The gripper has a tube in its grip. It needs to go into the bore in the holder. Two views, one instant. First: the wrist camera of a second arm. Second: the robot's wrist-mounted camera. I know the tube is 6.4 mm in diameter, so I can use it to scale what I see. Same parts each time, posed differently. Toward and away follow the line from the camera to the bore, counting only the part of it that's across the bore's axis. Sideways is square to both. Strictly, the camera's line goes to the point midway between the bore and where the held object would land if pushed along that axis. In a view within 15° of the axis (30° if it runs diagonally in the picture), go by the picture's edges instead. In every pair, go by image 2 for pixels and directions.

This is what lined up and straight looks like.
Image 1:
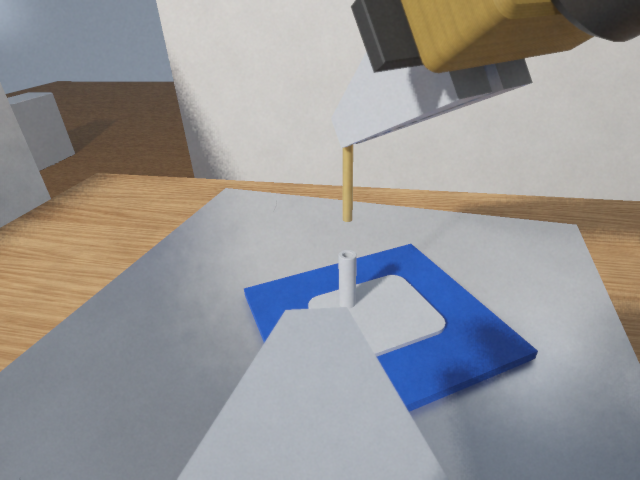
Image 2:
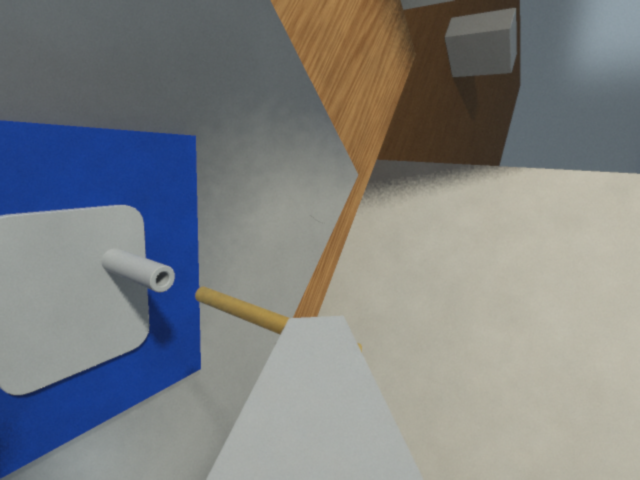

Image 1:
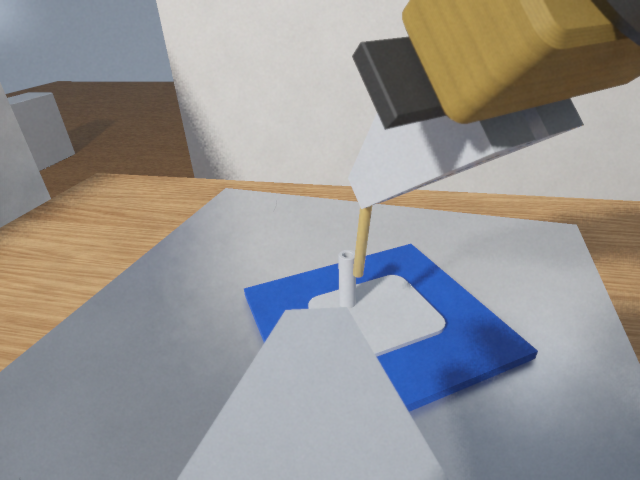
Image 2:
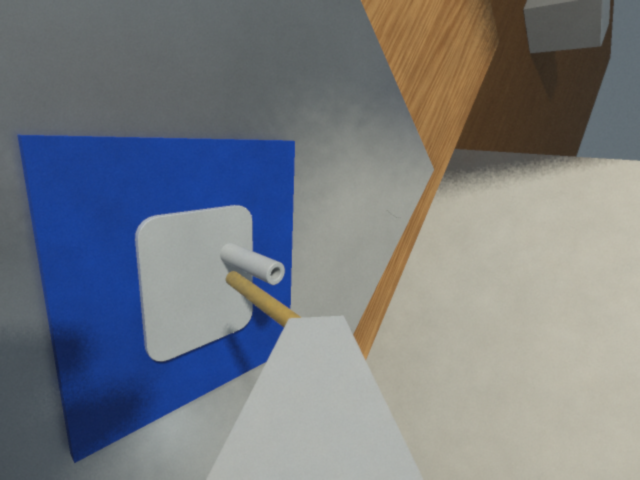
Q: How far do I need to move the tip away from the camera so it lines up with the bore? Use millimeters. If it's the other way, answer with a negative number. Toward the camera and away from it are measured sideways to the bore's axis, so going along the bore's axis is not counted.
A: 30.6
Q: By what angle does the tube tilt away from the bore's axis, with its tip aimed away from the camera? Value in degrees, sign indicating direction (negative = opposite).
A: 5

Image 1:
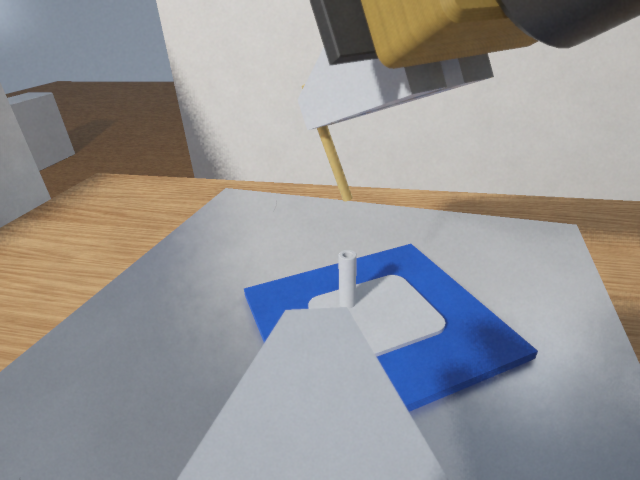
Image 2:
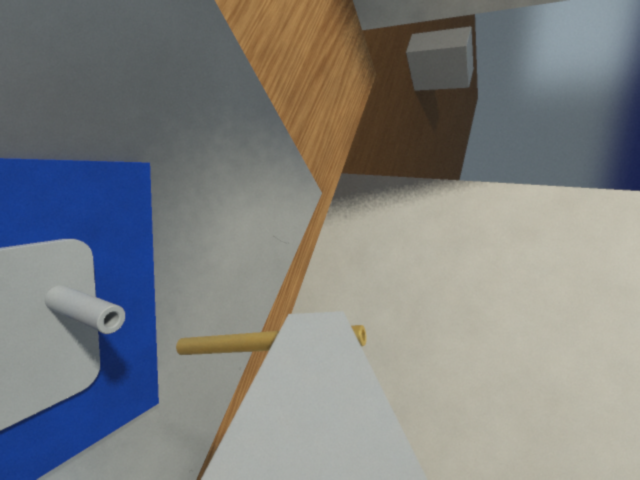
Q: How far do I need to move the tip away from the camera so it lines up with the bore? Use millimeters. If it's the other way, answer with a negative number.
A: -3.4

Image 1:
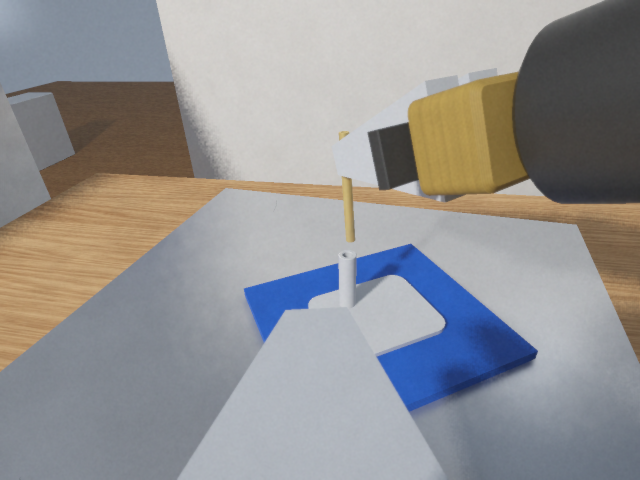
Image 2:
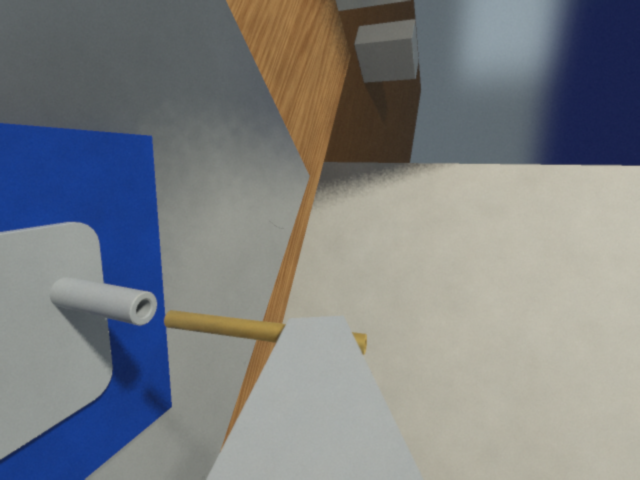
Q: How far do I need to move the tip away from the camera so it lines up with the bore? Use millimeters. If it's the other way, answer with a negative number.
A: -5.1
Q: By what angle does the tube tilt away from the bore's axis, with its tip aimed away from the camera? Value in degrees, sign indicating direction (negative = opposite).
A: -4
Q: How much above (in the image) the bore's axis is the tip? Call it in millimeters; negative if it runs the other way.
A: -1.7
